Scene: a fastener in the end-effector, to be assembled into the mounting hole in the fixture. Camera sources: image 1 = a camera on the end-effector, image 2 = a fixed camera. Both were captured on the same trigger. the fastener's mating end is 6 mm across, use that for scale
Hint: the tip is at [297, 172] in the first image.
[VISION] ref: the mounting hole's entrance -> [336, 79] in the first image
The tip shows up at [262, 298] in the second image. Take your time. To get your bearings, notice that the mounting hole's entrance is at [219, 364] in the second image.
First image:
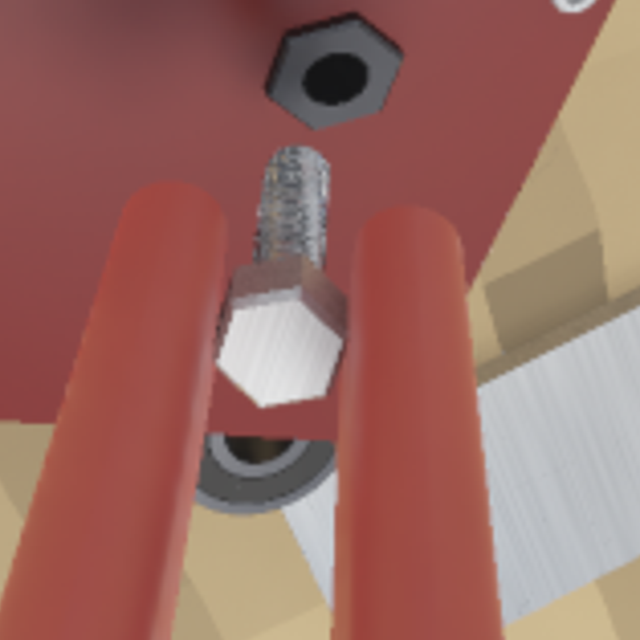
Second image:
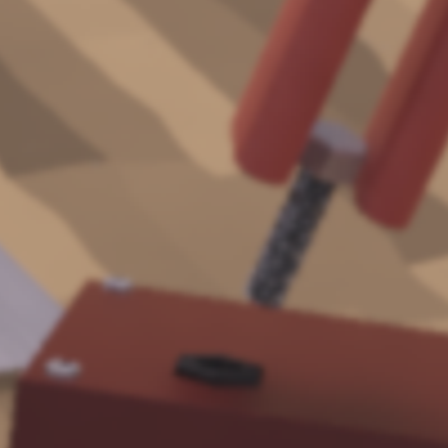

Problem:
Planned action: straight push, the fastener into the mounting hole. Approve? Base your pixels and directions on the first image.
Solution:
Not yet. Swing the fastener's rear end 9° right and 18° to the far side, pivoting on its tip. Move the fastener 5.7 mm right and 1.2 mm to the near side. Then slide it straight in.
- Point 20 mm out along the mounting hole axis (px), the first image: [381, 233]
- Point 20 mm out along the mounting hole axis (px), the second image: [238, 224]
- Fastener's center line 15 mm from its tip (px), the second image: [304, 208]
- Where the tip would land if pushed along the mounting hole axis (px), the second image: [253, 363]
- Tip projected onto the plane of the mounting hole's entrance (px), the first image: [280, 104]
